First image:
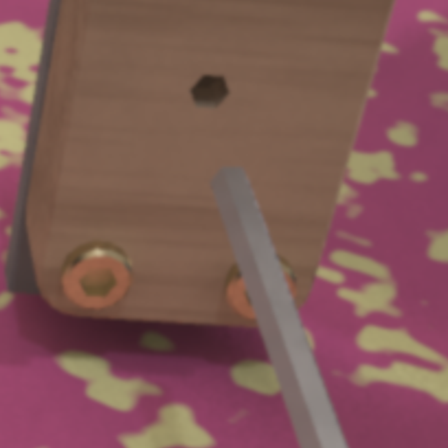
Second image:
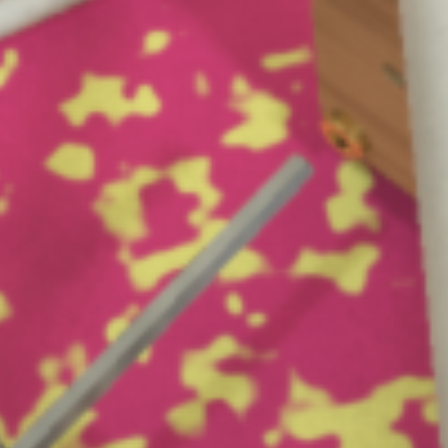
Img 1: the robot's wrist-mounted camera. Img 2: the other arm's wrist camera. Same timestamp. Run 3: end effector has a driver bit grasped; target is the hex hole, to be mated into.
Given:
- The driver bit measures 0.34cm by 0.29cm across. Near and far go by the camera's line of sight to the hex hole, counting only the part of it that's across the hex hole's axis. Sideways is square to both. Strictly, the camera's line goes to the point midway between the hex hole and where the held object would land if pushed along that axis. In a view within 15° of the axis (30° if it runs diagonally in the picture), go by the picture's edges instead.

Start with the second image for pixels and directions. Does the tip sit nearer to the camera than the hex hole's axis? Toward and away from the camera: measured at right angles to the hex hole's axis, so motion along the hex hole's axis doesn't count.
No
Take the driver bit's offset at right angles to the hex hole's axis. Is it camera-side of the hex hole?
No.
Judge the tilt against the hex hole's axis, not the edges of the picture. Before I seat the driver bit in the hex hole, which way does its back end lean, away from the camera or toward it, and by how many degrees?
Away from the camera, by 2 degrees.
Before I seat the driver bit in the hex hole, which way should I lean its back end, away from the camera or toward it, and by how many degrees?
Toward the camera, by 2 degrees.
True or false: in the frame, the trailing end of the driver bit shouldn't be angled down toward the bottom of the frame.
True
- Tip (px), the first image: (228, 180)
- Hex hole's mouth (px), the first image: (209, 91)
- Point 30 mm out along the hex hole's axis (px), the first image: (275, 270)
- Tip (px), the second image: (304, 162)
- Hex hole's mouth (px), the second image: (393, 75)
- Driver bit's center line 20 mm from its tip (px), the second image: (176, 296)
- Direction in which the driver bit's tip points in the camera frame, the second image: [0.65, -0.65, 0.39]
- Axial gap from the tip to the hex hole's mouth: 13.9 mm
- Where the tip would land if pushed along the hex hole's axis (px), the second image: (390, 79)
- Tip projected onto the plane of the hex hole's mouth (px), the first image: (201, 103)
